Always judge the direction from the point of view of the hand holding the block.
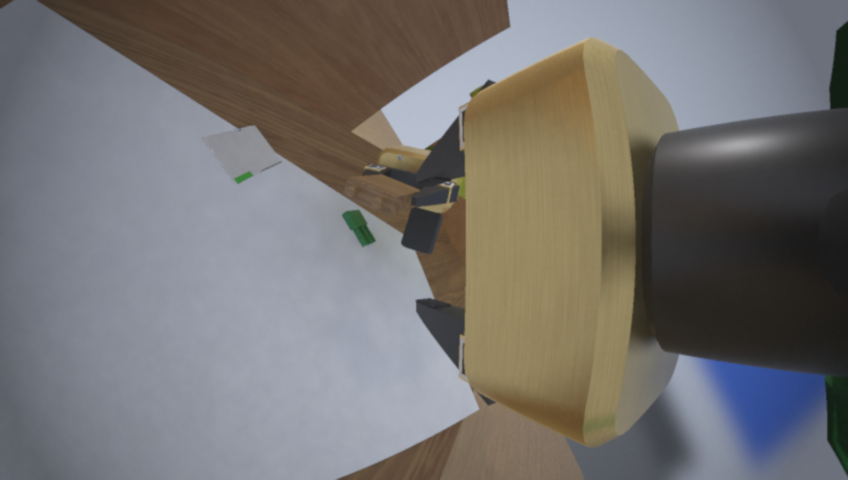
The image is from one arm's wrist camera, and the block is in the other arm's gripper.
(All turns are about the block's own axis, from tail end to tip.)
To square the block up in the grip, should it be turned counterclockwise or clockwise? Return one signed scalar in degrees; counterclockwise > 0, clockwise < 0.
-8
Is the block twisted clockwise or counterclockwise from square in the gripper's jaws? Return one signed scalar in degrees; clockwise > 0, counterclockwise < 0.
-8
